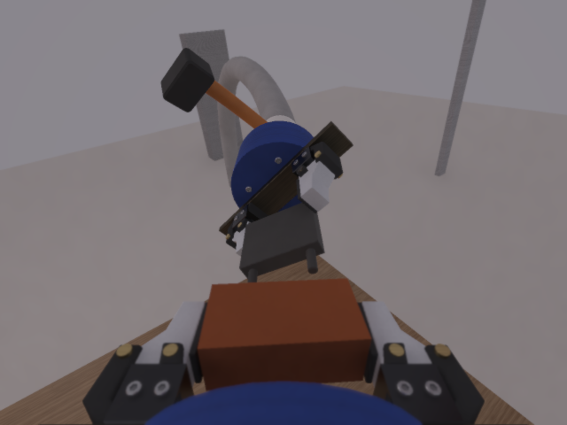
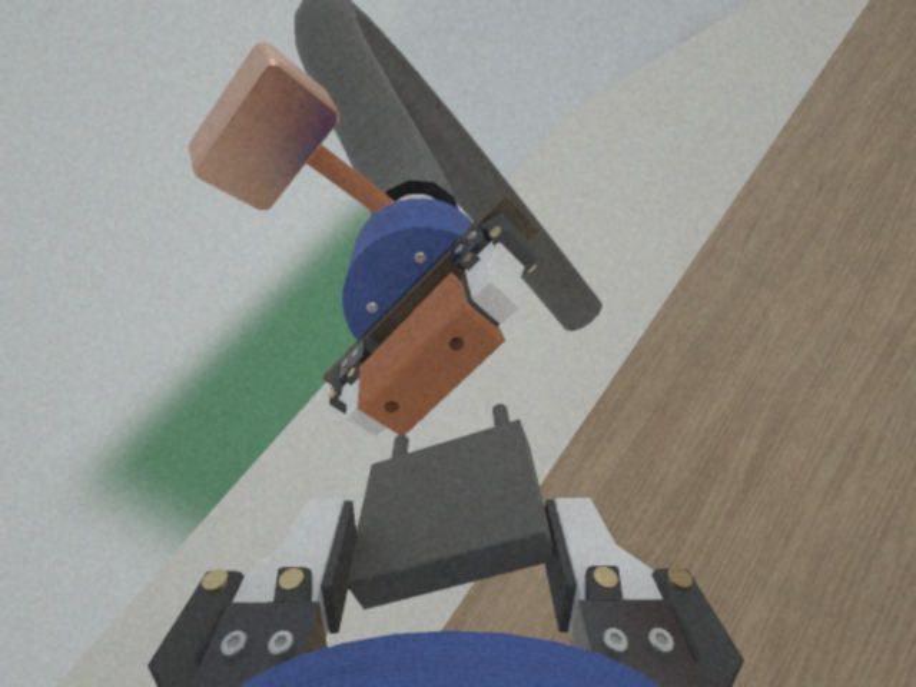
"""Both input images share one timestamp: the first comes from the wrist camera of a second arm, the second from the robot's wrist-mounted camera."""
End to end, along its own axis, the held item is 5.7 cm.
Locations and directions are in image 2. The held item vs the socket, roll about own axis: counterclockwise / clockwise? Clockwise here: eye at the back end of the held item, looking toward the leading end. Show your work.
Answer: Across its leading end, its midline runs from x=395, y=441 to x=506, y=406
Matched to the socket, that would run from x=410, y=458 to x=492, y=387
So it's rolled about 26° clockwise
Final answer: Clockwise

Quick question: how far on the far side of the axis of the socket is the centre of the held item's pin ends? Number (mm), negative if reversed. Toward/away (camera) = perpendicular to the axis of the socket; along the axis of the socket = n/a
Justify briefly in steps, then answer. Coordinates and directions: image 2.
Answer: Image 2: leading end at x=449, y=424, socket at x=423, y=376
Image 1: leading end at x=281, y=281, socket at x=283, y=294
Let g be the gap along the axis, d the offset away from image 2's camera, and s the offset to the right in image 2
s ≈ 6.4 mm
In image 2 it looks 17.6 mm out along the axis: 0.55 g + 0.84 d - 0.03 s = 17.6
In image 1 it looks 6.4 mm out along the axis: 0.69 g - 0.6 d - 0.41 s = 6.4
Solving: g = 20.1 mm, d = 8.0 mm
Final answer: 8.0

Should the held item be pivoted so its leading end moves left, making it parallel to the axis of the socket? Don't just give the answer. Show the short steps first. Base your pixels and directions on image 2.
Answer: Leading end at x=449, y=424
50 mm back along its center line: x=449, y=546
If it were straight, that would be at x=475, y=551
The difference has a component of 24.7 px left
At about 4.06 px/mm, that's 24.7 / 4.06 = 6.1 mm
Its back end leans asin(6.1 / 50) = 7° that way, so its leading end points right
Final answer: Yes

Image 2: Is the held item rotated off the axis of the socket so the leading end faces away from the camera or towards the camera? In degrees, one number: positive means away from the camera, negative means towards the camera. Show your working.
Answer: If it were straight, the held item would be seen about 39° from end-on
It's seen about 36° from end-on
Its back end leans 39 - 36 = 3° towards the camera, so its leading end points away from the camera
Final answer: 3

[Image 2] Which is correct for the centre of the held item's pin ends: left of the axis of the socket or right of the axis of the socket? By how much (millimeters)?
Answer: Right, 6.4 mm

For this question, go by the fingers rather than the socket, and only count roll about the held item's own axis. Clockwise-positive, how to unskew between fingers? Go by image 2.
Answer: +21°

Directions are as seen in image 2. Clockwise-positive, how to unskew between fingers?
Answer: +21°
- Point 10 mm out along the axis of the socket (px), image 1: x=282, y=279
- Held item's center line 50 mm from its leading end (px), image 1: x=281, y=224
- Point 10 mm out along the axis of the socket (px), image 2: x=425, y=391
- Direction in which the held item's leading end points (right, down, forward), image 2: [-0.01, -0.44, 0.90]
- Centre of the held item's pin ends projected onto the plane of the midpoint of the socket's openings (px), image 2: x=443, y=391
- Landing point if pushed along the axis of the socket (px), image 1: x=283, y=311
